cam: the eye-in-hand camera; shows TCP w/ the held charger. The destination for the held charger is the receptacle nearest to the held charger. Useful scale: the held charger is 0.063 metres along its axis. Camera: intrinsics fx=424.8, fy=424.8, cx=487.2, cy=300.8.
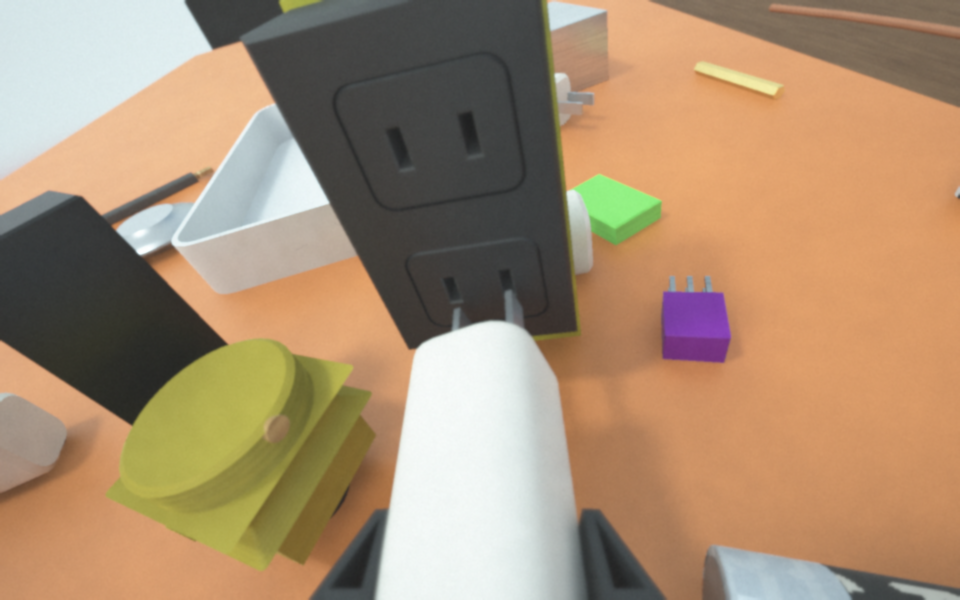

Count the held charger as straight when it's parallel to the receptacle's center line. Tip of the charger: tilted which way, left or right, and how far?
2° to the left
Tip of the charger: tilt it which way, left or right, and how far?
2° to the right
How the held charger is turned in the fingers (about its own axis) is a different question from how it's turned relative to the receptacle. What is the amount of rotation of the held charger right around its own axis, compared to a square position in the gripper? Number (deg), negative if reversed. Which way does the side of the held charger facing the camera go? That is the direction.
-26
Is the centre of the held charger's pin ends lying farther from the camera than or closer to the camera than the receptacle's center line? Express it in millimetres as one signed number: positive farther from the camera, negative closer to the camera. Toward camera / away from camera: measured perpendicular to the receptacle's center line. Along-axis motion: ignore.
4
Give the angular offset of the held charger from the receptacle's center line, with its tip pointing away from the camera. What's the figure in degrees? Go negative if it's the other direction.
1
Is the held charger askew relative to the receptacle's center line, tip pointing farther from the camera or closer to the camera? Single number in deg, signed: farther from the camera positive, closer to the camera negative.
1
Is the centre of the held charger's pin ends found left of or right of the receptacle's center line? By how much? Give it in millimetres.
2 mm right
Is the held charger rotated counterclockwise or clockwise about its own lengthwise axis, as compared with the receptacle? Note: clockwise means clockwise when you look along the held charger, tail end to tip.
Counterclockwise
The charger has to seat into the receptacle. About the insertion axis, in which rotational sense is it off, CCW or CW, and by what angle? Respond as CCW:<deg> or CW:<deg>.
CCW:13
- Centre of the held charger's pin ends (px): (488, 307)
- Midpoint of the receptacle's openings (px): (479, 286)
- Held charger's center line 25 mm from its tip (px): (488, 401)
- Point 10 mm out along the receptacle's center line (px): (476, 319)
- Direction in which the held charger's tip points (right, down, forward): [0.00, -0.69, 0.72]
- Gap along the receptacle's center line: 2 mm
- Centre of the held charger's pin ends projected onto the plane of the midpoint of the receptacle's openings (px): (488, 300)
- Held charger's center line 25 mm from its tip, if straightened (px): (482, 402)
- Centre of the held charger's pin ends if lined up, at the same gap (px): (478, 294)
